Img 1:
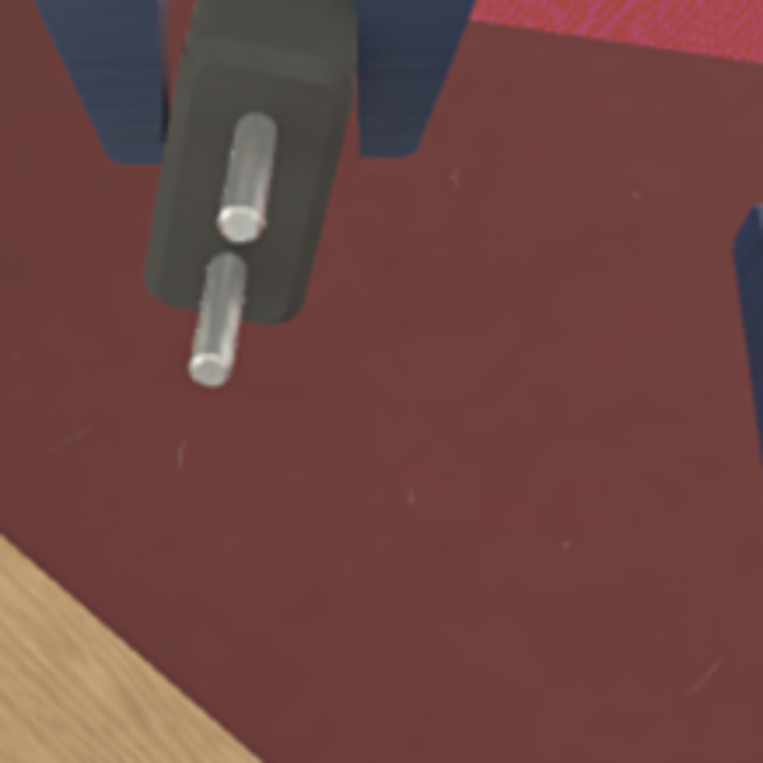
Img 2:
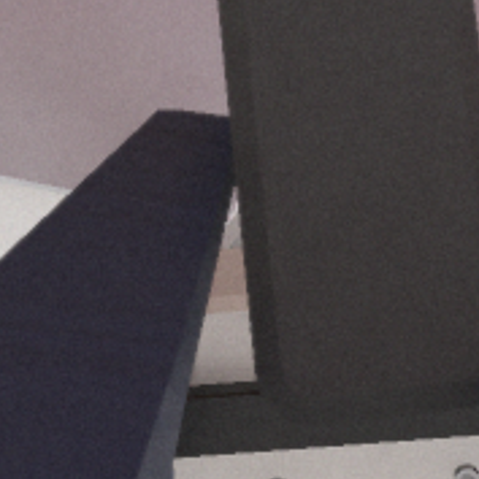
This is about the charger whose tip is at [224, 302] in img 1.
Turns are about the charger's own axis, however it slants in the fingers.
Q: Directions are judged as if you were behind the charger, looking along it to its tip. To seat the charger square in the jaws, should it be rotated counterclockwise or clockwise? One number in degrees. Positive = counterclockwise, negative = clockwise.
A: -14

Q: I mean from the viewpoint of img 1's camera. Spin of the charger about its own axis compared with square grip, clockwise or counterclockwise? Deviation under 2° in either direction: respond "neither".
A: clockwise
